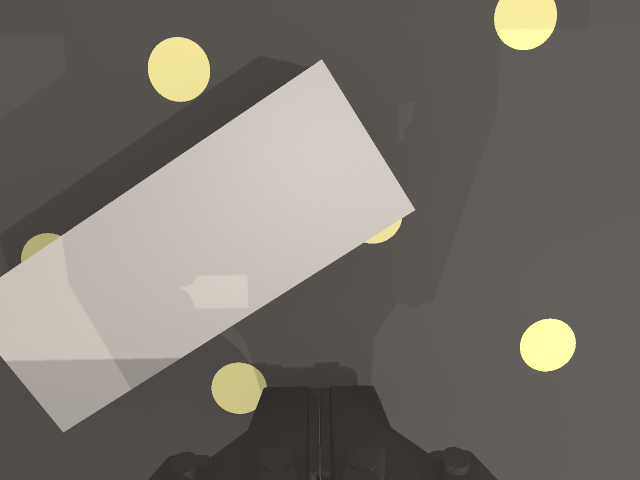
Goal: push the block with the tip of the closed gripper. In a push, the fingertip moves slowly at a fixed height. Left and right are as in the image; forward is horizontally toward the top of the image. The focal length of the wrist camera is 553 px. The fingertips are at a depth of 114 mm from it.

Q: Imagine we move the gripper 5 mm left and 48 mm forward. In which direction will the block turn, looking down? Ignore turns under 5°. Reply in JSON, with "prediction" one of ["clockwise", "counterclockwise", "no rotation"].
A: {"prediction": "counterclockwise"}

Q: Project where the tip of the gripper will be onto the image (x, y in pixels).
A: (292, 184)

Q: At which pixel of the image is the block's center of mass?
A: (194, 247)
